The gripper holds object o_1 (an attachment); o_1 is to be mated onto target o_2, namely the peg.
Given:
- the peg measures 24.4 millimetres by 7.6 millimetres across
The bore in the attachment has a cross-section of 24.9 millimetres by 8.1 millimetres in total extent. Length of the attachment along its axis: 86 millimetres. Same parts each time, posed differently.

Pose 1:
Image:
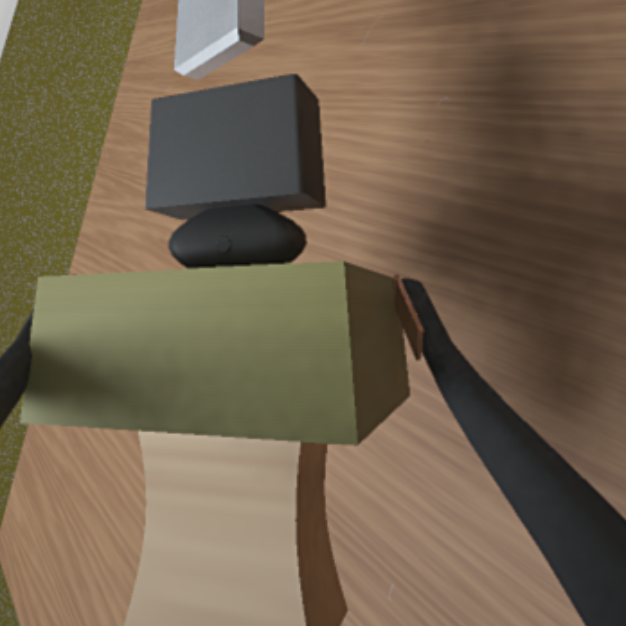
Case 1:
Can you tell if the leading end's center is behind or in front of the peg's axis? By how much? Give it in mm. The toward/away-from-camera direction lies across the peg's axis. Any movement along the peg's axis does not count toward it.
3 mm in front

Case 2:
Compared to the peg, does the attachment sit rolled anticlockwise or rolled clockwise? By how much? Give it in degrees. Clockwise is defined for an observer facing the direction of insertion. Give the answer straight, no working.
28° clockwise

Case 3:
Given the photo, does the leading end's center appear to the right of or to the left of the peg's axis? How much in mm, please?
4 mm right

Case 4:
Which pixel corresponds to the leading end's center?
[235, 99]

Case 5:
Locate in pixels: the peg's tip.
[217, 61]

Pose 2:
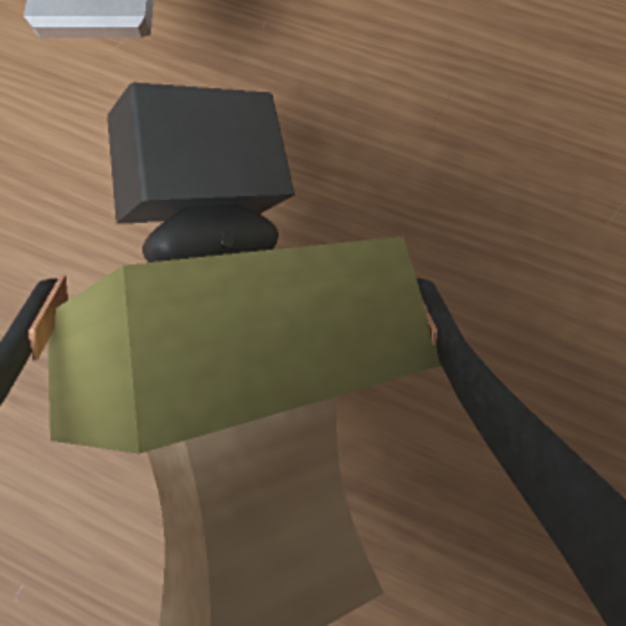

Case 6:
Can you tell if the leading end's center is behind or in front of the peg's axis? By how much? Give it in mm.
6 mm behind

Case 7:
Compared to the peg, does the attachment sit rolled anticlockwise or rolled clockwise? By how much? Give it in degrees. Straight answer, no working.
30° clockwise

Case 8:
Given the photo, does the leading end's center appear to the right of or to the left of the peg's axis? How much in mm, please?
23 mm right

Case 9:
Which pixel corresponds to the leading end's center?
[191, 103]

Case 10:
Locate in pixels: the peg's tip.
[88, 32]

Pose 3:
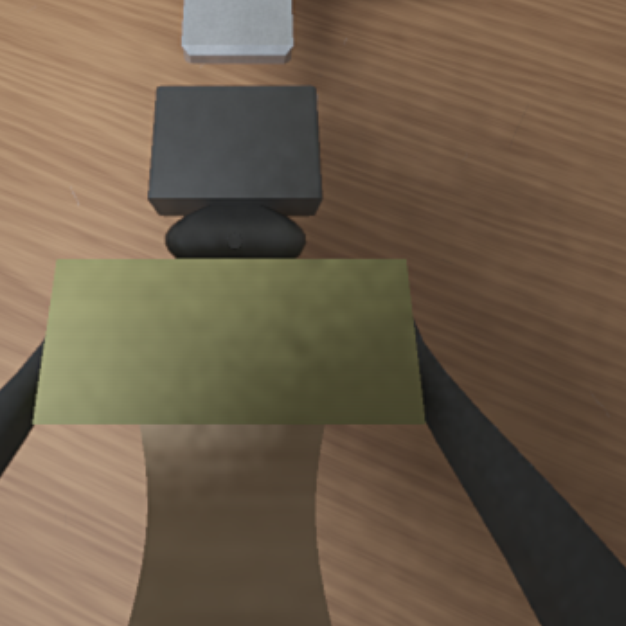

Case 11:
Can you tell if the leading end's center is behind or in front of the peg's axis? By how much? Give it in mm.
0 mm

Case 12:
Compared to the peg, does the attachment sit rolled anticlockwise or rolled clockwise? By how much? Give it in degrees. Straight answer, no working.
0°

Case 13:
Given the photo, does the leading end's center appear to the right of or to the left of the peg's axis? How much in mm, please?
0 mm

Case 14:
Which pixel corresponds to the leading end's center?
[237, 101]

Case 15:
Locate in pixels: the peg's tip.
[237, 59]
